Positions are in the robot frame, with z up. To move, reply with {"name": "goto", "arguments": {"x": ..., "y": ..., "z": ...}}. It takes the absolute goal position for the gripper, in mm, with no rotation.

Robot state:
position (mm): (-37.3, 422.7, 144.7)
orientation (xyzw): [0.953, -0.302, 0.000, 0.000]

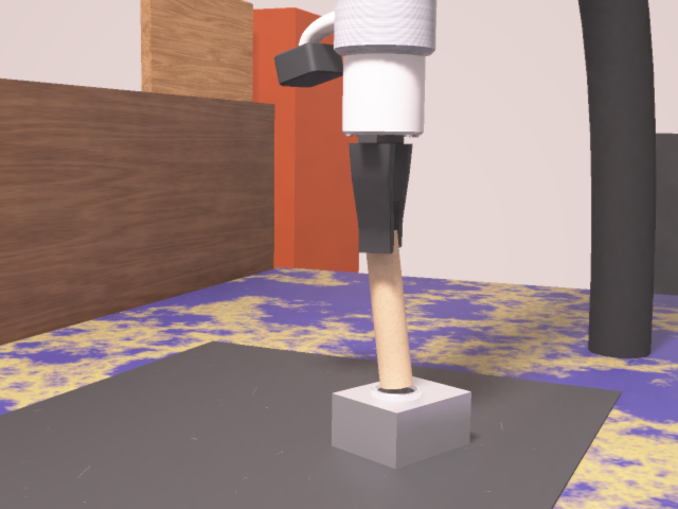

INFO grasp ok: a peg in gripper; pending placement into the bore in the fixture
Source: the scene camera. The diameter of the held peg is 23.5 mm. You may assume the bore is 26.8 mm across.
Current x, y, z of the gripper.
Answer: (-37.3, 422.7, 144.7)

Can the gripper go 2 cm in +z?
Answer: {"name": "goto", "arguments": {"x": -37.3, "y": 422.7, "z": 164.7}}
